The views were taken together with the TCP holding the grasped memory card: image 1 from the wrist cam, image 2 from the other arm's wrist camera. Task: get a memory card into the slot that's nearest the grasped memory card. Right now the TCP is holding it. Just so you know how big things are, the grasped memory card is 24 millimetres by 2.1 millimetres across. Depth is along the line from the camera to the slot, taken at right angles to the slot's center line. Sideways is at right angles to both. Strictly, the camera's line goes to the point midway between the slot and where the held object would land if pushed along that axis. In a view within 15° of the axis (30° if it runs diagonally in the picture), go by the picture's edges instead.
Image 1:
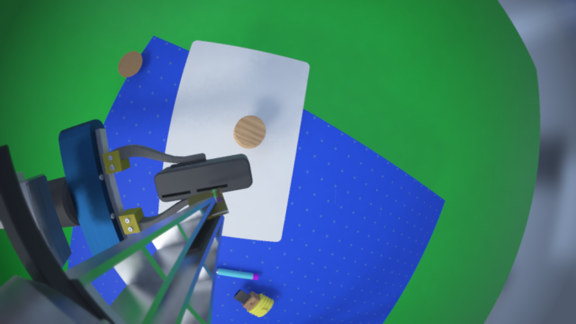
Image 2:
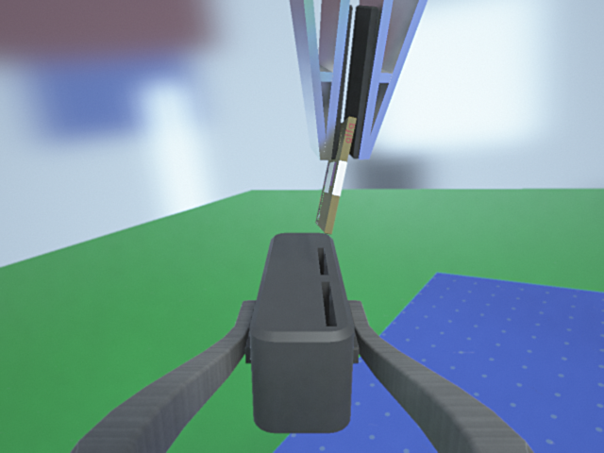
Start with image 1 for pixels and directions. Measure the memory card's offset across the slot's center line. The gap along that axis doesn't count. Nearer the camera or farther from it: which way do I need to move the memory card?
Nearer the camera.
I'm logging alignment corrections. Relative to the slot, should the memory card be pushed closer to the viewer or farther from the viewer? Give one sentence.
It should be pushed closer to the viewer.
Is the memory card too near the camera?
No
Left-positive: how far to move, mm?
-3.6 mm
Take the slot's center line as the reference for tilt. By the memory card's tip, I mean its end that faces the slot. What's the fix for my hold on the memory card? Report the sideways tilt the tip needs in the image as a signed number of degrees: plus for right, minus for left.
14°
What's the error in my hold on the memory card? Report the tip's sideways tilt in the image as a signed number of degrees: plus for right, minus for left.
-14°
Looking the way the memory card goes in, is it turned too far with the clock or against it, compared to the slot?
Against it
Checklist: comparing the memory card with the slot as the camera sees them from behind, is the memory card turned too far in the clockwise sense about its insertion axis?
No
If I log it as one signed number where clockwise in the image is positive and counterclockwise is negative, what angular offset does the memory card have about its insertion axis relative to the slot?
-3°
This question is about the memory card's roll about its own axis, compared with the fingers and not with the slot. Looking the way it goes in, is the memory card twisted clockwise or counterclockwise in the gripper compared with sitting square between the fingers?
It's twisted clockwise in the gripper.
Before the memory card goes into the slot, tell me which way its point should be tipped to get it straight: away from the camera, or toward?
Away
